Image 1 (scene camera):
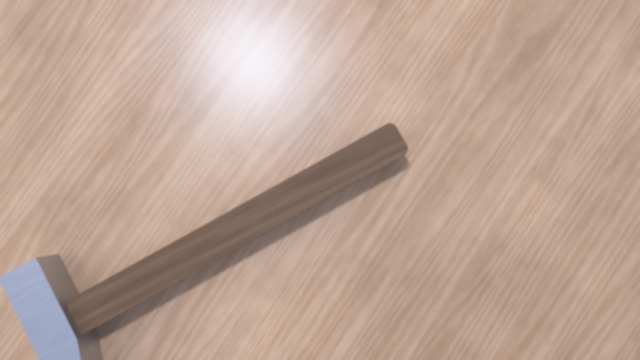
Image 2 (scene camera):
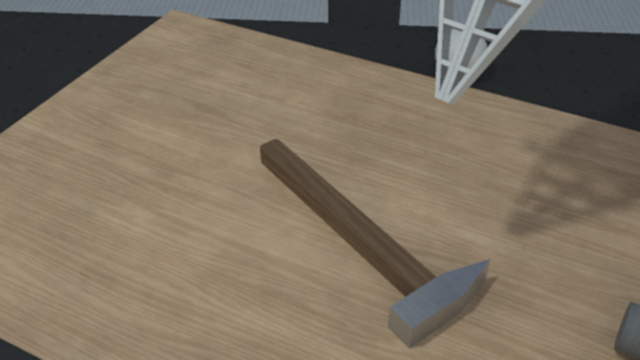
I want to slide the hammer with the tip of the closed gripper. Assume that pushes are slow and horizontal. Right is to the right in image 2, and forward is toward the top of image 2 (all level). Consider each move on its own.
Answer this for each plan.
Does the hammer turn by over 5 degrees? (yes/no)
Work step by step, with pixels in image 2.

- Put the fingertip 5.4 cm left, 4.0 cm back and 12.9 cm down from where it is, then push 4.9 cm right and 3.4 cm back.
Center of mass: [422, 289]
Path: [349, 294] to [429, 336]
Looking along the push, its line passes 3.1 cm right of the center of mass.
Pushing on the right turns it counterclockwise.
Answer: yes

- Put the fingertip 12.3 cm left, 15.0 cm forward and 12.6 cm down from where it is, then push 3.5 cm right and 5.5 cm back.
Center of mass: [422, 289]
Path: [263, 120] to [301, 160]
The line of the push goes through the center of mass.
That leaves almost no lever to turn it.
Answer: no
